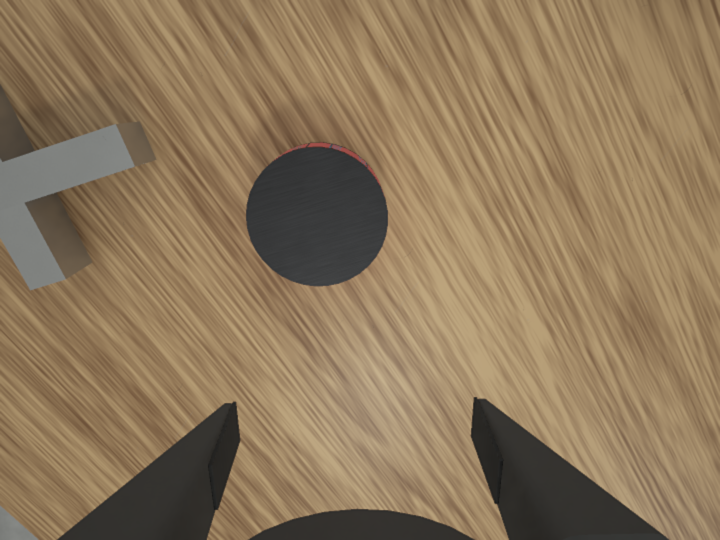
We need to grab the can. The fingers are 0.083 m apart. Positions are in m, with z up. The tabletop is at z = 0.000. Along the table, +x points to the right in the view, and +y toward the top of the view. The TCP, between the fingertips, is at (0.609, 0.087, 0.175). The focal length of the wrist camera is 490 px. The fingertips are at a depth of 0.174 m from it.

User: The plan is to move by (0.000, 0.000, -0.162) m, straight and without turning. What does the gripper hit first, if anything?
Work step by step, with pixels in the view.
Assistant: Path of the gripper's tip: (355, 418) to (353, 269)
Height above the table: 0.175 m to 0.013 m
After 0.141 m, a finger hits the can at (285, 269).
Answer: The can

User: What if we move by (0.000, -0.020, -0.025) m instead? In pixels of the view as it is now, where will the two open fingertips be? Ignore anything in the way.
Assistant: (255, 424) and (454, 420)

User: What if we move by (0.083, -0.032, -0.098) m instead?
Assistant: (426, 359) and (571, 356)

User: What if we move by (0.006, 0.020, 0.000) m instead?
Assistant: (252, 372) and (494, 368)

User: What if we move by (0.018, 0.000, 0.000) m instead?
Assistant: (289, 420) and (522, 416)

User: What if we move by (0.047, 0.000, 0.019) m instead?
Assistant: (372, 455) and (629, 450)

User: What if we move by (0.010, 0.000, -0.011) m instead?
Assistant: (272, 402) and (491, 398)

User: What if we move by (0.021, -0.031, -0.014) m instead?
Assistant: (304, 463) and (509, 459)
